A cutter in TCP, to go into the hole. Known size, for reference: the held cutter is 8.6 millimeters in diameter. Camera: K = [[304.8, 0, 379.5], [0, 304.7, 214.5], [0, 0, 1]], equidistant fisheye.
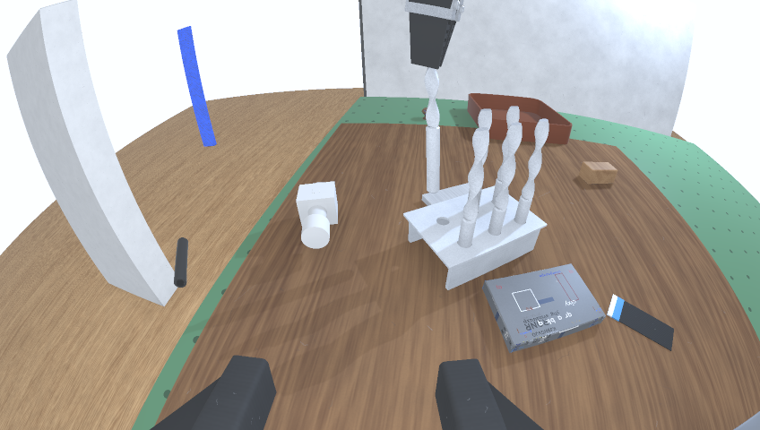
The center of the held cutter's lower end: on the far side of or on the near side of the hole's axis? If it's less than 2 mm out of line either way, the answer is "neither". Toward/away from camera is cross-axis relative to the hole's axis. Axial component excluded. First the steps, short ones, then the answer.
Bottom at (433, 190), hole at (443, 220)
Gap along the axis ≈ 16.0 mm
Pushed straight in, it lands at (431, 210)
Its miss has a component of 9.2 px to the far side
Scale that way ≈ 0.88 px/mm
Offset = 9.2 / 0.88 = 10.5 mm
=> Far side
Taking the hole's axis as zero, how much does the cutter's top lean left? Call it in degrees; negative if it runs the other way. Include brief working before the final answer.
Bottom at (433, 190)
50 mm back along its center line: (432, 116)
If it were straight, that would be at (437, 118)
The difference has a component of 4.9 px left
At about 1.68 px/mm, that's 4.9 / 1.68 = 2.9 mm
Its top leans asin(2.9 / 50) = 3° that way, so its bottom points right
=> +3
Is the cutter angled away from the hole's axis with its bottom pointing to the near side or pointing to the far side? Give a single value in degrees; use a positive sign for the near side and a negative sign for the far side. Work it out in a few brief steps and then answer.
Bottom at (433, 190)
50 mm back along its center line: (432, 116)
If it were straight, that would be at (437, 118)
The difference has a component of 3.0 px to the far side
At about 0.52 px/mm, that's 3.0 / 0.52 = 5.8 mm
Its top leans asin(5.8 / 50) = 7° that way, so its bottom points to the near side
=> +7
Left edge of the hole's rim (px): (436, 220)
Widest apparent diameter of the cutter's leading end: 10 px
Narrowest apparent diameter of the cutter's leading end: 4 px
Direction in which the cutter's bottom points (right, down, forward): [0.07, 0.87, 0.49]
